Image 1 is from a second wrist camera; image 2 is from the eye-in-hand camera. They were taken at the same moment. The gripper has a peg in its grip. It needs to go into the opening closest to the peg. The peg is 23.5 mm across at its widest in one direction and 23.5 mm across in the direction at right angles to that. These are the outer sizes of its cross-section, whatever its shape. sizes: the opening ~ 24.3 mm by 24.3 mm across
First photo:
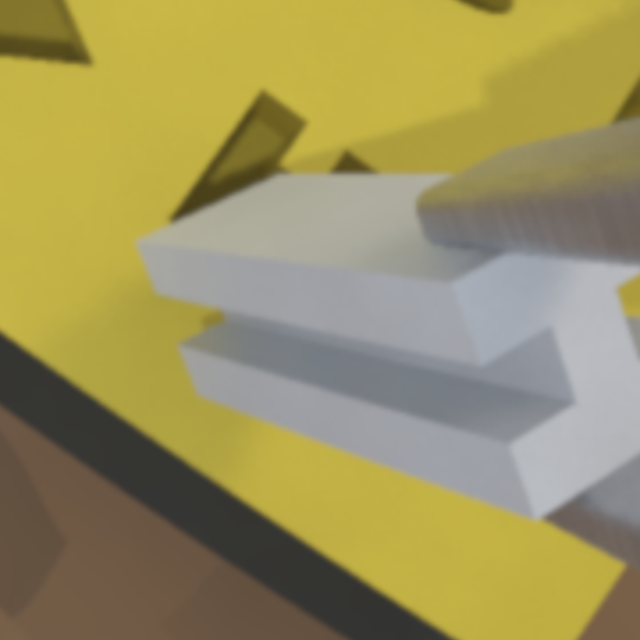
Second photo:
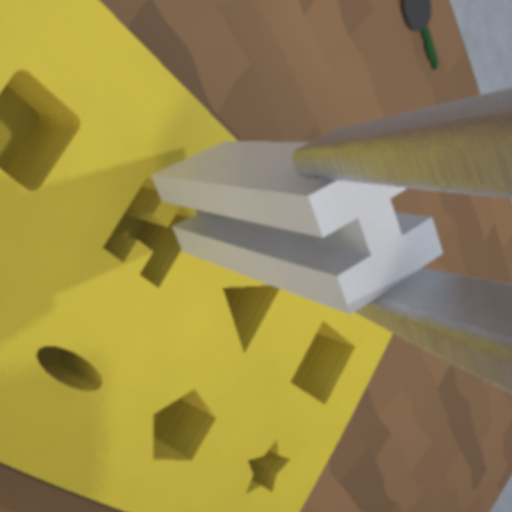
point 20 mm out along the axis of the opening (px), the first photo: [303, 192]

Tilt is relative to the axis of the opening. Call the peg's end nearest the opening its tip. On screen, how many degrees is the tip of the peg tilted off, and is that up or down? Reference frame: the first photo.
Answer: 4°, up

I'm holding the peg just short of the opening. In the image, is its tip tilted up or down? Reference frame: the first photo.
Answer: Up

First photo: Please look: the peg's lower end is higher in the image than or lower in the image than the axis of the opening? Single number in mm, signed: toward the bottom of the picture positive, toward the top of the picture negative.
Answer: +12.4

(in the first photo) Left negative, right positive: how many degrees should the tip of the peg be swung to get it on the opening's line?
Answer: 16°
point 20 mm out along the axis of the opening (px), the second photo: [196, 246]
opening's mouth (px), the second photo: [153, 233]
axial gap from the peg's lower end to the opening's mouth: 12.4 mm

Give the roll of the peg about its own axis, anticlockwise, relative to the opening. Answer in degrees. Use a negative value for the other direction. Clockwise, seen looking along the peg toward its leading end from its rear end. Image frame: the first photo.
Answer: -31

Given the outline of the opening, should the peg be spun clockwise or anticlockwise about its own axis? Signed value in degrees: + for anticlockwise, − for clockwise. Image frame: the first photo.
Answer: +31
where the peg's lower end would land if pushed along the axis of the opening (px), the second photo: [176, 190]
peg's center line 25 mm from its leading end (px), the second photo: [242, 203]
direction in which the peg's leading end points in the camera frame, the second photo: [-0.42, 0.03, 0.91]
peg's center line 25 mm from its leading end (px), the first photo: [318, 297]
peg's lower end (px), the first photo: [239, 283]
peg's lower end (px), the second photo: [203, 196]
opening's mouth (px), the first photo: [281, 201]
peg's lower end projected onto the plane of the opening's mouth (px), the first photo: [229, 283]
